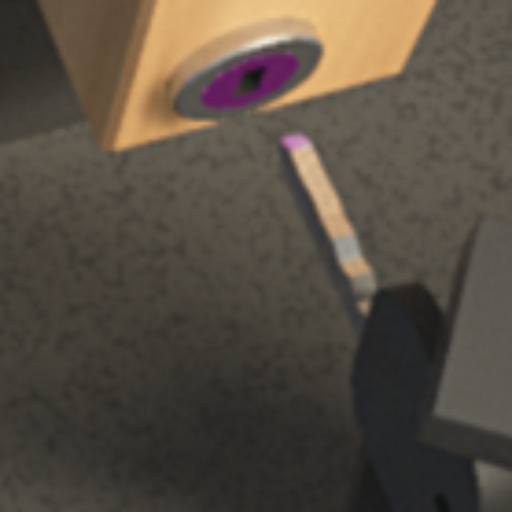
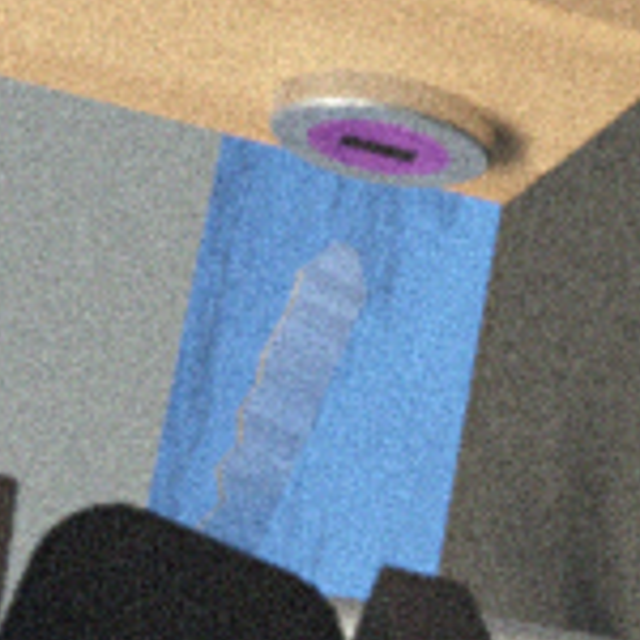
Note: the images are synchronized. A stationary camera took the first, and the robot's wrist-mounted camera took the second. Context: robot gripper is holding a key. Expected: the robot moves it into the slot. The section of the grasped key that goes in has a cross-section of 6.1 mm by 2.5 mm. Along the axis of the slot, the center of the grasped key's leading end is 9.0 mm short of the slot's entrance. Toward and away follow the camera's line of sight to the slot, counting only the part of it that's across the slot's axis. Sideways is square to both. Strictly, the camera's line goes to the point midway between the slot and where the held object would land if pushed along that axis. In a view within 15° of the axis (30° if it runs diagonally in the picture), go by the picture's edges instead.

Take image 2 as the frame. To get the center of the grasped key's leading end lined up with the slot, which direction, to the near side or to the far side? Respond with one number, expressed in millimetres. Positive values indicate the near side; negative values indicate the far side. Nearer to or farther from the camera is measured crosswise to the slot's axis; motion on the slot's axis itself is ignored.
-1.0

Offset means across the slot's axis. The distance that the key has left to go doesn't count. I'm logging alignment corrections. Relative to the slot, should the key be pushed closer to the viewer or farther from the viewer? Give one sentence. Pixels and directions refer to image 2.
It should be pushed farther from the viewer.
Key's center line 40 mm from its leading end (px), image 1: (429, 441)

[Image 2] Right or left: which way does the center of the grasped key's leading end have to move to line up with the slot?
Right

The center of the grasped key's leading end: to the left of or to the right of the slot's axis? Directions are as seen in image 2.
Left
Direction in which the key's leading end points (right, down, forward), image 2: [0.39, -0.92, 0.04]
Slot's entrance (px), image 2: (378, 148)
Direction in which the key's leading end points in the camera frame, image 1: [-0.21, -0.75, 0.63]
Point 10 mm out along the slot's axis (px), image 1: (283, 155)
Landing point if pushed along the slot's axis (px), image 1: (258, 74)
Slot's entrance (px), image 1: (250, 81)
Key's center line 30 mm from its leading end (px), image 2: (199, 588)
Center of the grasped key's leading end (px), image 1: (289, 141)
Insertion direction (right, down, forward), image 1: [-0.29, -0.84, 0.46]
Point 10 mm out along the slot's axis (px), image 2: (354, 265)
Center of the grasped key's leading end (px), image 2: (343, 247)

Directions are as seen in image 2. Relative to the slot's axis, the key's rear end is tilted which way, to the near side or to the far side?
Far side
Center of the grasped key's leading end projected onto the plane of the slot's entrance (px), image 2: (365, 141)

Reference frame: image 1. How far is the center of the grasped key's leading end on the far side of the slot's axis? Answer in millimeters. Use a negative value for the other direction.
-1.0

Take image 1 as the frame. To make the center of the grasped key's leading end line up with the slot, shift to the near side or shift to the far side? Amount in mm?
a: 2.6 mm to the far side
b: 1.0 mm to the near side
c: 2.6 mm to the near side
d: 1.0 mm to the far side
d
